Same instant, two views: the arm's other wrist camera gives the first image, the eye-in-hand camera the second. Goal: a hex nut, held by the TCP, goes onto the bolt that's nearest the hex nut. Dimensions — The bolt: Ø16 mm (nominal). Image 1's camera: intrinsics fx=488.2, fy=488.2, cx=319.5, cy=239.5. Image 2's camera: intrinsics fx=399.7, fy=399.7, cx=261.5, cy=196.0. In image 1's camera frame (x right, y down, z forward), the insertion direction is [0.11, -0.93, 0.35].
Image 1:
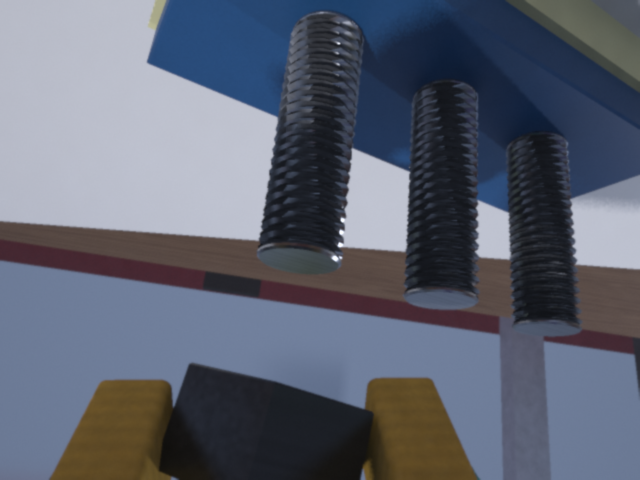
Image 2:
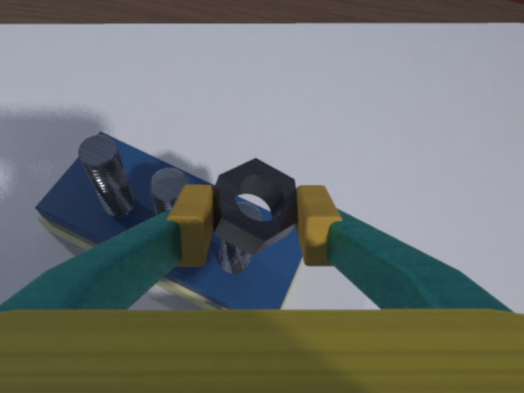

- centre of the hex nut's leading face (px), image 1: (284, 390)
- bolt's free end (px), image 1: (298, 262)
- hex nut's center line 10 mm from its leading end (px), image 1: (264, 462)
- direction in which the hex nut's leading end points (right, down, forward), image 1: [0.25, -0.90, 0.35]
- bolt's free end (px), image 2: (243, 218)
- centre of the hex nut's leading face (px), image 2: (249, 215)
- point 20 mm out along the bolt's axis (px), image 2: (248, 195)
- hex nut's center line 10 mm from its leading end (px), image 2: (257, 202)
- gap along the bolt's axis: 22.7 mm
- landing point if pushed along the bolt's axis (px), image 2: (242, 239)
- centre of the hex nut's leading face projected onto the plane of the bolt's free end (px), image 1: (302, 246)
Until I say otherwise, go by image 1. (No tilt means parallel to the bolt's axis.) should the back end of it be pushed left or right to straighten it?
right
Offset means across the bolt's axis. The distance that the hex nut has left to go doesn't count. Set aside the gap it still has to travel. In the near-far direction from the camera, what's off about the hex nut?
It's too near the camera.
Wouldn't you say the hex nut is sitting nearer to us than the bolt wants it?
Yes
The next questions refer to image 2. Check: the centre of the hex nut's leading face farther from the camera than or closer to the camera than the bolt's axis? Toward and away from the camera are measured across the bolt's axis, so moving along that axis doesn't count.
closer
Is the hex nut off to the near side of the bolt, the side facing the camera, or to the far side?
near
